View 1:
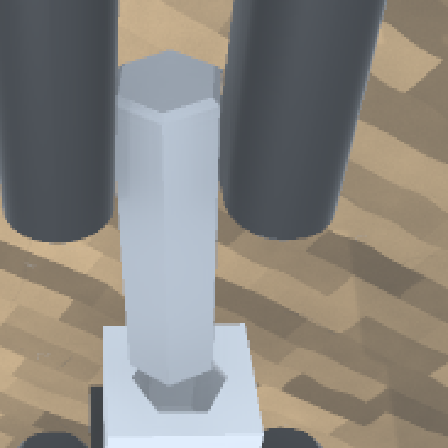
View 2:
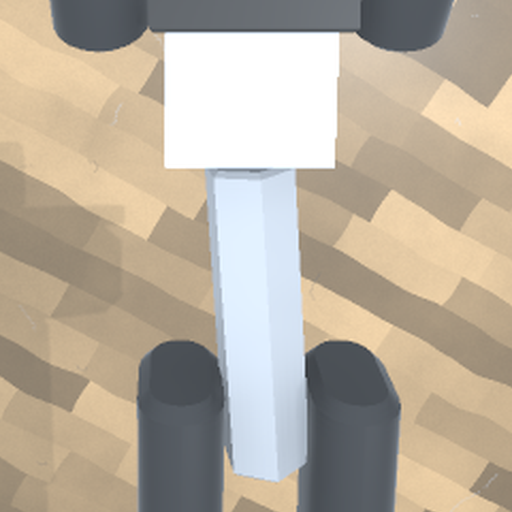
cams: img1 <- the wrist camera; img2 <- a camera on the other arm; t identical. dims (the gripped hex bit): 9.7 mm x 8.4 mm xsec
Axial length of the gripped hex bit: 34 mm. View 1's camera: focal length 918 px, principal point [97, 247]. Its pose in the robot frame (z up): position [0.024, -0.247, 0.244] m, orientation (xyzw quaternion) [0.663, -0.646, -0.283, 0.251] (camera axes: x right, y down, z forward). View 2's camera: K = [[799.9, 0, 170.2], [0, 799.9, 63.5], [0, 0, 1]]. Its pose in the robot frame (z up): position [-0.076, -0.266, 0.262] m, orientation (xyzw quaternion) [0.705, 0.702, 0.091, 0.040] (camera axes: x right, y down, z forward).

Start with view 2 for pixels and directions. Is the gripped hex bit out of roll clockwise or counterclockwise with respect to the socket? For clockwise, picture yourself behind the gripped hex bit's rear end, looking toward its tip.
Counterclockwise
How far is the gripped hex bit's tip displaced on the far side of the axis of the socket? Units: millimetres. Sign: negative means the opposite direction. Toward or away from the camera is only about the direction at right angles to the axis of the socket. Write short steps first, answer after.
View 2: tip at [248, 161], socket at [243, 146]
View 1: tip at [172, 351], socket at [179, 377]
Let g be the gap along the axis, d the offset away from view 2's camera, and s the offset to the right in view 2
s ≈ 0.6 mm
In view 2 it looks 1.4 mm out along the axis: 0.96 g - 0.26 d = 1.4
In view 1 it looks 2.6 mm out along the axis: 0.6 g + 0.77 d - 0.22 s = 2.6
Solving: g = 2.0 mm, d = 2.0 mm
Final answer: 2.0
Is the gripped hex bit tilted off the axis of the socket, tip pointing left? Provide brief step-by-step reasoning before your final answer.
Tip at [248, 161]
30 mm back along its center line: [264, 423]
If it were straight, that would be at [244, 424]
The difference has a component of 20.3 px right
At about 9.16 px/mm, that's 20.3 / 9.16 = 2.2 mm
Its rear end leans asin(2.2 / 30) = 4° that way, so its tip points left
Final answer: Yes
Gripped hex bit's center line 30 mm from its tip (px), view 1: [167, 122]
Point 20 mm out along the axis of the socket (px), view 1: [195, 242]
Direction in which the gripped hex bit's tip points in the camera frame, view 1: [0.07, 0.70, 0.71]
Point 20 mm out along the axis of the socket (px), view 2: [240, 331]
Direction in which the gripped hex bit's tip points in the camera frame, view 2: [-0.07, -0.98, -0.17]
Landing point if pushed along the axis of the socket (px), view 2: [248, 142]
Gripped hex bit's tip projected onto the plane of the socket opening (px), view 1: [171, 363]
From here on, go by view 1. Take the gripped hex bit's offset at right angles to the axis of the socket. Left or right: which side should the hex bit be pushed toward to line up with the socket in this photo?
right
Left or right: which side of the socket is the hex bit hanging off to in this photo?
left
